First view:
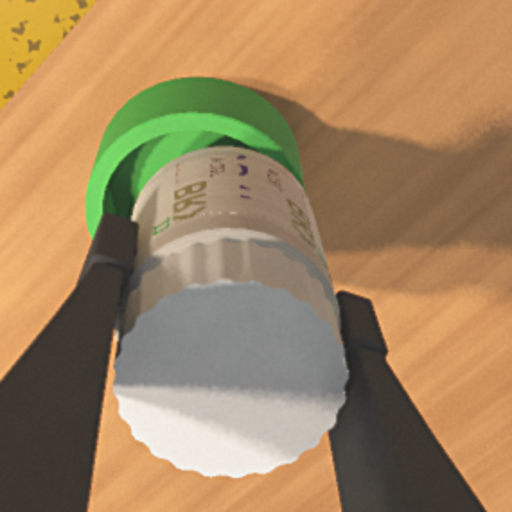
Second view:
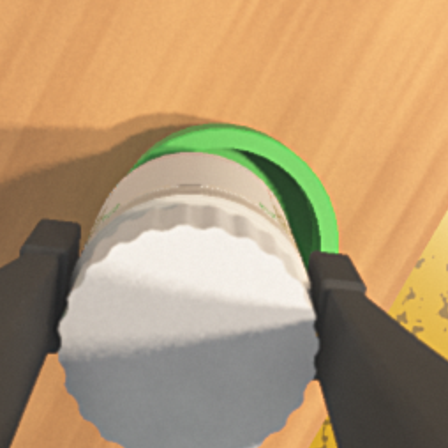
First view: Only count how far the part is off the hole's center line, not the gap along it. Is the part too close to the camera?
No.
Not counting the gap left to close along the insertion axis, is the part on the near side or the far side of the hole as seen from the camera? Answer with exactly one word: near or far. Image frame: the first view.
far
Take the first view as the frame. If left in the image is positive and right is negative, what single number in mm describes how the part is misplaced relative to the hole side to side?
-5.8 mm
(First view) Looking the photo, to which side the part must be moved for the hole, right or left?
Left
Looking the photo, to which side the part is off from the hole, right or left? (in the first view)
Right
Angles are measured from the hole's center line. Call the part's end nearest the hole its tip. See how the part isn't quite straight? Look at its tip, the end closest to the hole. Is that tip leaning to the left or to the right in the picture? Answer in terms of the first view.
Left
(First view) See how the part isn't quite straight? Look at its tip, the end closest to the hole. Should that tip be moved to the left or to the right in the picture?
Right
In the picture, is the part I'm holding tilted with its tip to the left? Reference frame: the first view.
Yes
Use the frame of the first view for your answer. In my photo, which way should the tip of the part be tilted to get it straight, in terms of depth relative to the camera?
Toward the camera
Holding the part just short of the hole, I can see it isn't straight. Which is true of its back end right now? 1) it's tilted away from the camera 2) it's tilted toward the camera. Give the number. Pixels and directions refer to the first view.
2
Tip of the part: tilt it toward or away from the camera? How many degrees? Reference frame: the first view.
Toward, 5°
